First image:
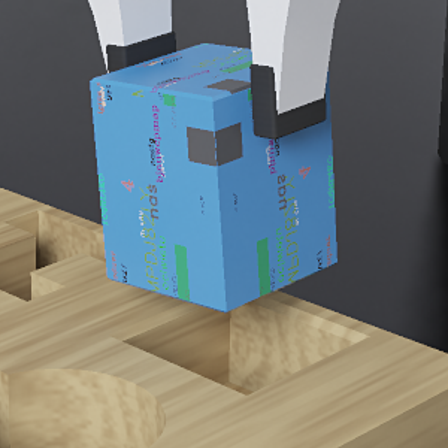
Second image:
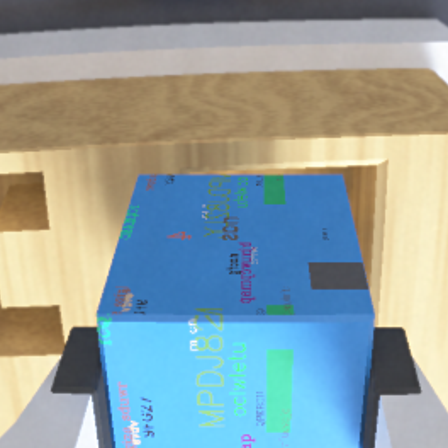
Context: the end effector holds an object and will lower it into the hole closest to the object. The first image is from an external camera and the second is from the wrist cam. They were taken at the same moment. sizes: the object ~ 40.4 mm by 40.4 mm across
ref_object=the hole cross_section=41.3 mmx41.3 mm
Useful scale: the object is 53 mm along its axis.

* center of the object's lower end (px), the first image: (221, 272)
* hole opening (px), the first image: (238, 335)
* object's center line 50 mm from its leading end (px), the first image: (208, 79)
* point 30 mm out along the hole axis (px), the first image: (240, 223)
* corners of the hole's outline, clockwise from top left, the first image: (119, 335), (231, 288), (358, 336), (245, 390)
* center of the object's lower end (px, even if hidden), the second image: (241, 262)
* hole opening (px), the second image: (285, 257)
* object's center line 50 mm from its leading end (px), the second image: (236, 415)
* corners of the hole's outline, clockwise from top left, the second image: (189, 175), (379, 167), (369, 328), (197, 339)
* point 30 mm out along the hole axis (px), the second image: (304, 328)
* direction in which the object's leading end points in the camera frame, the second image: [0.00, -0.43, 0.90]
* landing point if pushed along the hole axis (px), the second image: (236, 237)
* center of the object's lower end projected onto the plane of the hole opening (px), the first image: (220, 316)
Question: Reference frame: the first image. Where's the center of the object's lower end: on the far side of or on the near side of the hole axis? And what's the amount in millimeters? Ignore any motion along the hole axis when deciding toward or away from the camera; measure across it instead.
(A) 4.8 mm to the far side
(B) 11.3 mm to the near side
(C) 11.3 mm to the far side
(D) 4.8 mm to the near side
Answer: C
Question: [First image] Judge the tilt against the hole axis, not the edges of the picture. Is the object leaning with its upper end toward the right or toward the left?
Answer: Its upper end is leaning toward the left.
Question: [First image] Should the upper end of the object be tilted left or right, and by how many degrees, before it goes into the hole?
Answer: Right, 5 degrees
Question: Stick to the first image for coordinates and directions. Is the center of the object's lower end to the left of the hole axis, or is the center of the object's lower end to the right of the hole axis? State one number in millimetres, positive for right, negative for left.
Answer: -4.4
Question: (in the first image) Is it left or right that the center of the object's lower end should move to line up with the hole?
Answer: right
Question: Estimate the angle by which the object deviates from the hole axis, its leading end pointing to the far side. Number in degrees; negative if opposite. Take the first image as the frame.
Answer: -3
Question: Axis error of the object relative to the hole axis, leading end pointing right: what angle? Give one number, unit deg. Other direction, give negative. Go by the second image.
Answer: 5
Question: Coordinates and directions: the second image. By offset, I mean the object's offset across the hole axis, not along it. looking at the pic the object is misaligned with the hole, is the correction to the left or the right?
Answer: to the right
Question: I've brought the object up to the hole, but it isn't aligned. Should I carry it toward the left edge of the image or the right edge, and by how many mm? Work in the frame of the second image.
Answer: The right edge, 9.6 mm
